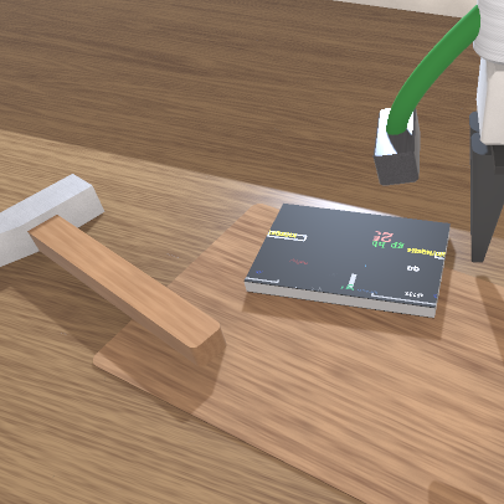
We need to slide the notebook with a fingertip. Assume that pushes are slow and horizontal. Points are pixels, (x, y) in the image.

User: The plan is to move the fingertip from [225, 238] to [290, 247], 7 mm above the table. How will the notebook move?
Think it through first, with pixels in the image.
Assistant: In the image, it goes mostly right.
The center of mass is at [352, 256].
The push's line passes through the center of mass.
Pushing right, through the center of mass, slides it with almost no turn.
Answer: It slides along with almost no turn.
